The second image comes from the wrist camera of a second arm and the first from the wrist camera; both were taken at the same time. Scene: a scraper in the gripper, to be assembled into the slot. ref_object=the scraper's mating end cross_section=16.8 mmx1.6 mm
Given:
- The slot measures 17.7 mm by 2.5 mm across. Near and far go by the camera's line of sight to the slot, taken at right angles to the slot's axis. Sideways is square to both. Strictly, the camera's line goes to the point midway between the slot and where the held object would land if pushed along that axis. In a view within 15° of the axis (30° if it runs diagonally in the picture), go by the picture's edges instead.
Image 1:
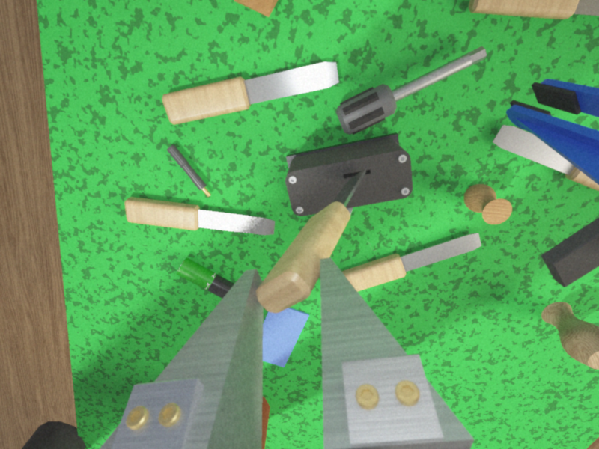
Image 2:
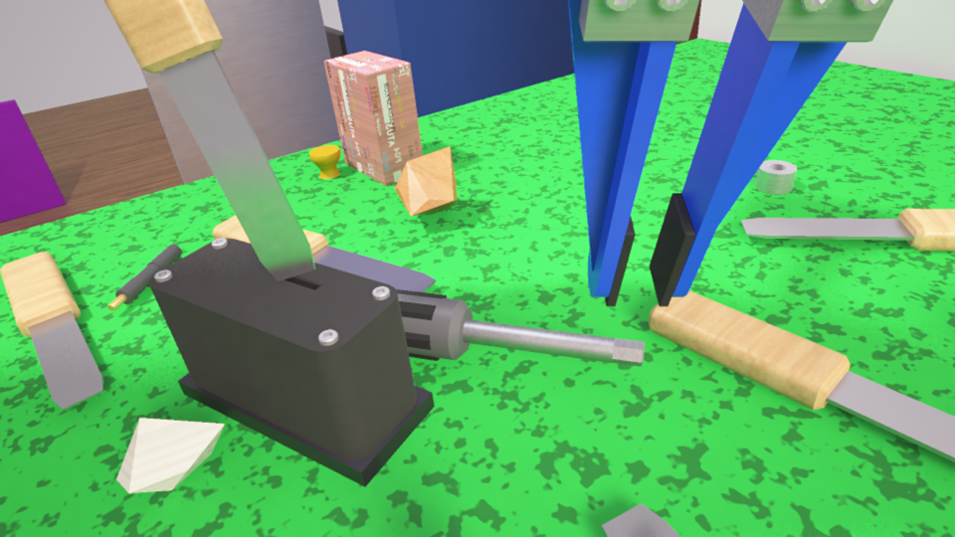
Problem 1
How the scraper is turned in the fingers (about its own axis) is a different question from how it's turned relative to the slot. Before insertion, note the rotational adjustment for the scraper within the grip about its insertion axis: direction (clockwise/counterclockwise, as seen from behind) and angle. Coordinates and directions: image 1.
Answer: Clockwise, 30.4°
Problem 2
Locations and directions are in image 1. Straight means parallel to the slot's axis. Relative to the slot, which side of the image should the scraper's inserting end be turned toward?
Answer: Left
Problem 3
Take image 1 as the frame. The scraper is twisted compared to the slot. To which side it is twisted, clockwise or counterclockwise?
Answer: Counterclockwise
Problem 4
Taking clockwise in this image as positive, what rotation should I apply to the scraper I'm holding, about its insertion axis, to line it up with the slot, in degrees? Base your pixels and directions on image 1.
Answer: +30.4°
